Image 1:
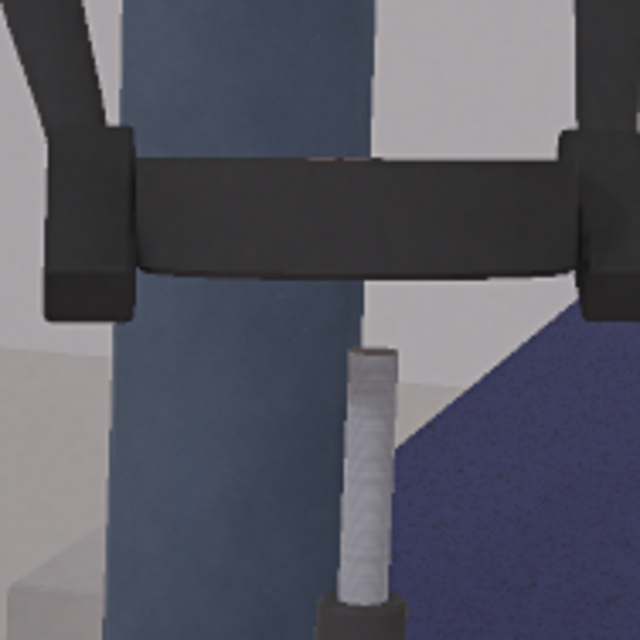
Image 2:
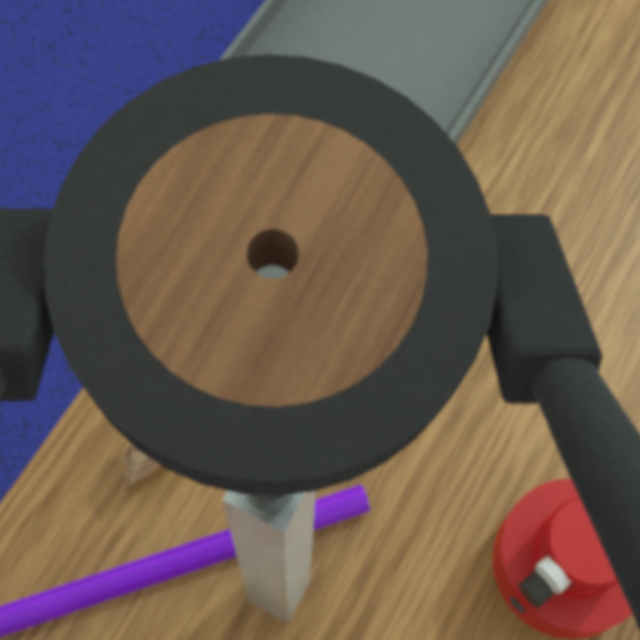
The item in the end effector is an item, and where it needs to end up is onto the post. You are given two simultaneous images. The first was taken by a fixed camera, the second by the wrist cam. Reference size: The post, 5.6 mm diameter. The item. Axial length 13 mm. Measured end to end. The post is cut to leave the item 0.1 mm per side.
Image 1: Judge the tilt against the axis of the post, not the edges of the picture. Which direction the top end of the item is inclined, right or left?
It is inclined to the left.
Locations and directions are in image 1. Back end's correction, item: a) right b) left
a
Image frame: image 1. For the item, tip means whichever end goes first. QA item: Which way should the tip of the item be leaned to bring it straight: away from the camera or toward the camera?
The tip should be leaned 7° away from the camera.
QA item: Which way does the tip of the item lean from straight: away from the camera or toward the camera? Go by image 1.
The tip leans 7° toward the camera.
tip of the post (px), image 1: (374, 351)
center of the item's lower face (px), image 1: (356, 272)
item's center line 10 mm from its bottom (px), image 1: (357, 182)
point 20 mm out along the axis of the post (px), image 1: (382, 174)
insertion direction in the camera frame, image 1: [-0.05, 1.00, 0.06]
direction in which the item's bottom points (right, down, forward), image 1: [-0.01, 1.00, -0.05]
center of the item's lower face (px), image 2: (272, 288)
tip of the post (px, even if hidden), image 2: (255, 317)
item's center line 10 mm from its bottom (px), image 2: (272, 261)
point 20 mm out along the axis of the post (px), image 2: (249, 246)
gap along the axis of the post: 0.0089 m
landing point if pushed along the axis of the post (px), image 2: (273, 317)
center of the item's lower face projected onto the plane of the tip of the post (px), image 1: (353, 350)
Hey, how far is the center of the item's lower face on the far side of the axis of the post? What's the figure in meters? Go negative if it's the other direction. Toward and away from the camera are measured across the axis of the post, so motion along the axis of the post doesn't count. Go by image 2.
-0.0002
